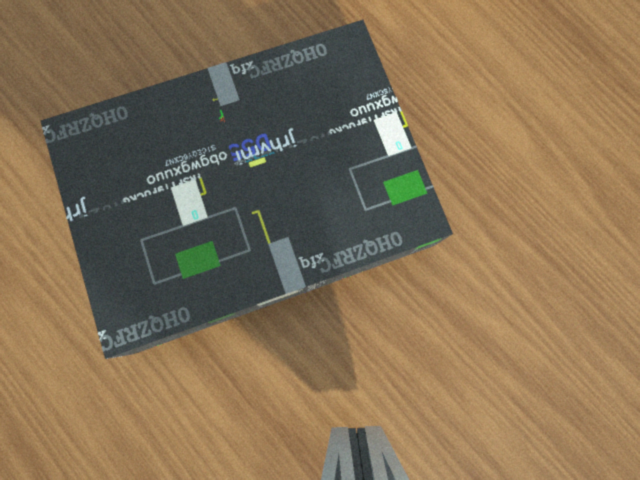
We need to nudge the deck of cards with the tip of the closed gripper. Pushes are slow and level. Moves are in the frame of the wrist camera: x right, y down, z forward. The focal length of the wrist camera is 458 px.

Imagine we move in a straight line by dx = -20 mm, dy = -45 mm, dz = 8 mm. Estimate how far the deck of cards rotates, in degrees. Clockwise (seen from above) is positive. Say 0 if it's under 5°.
0
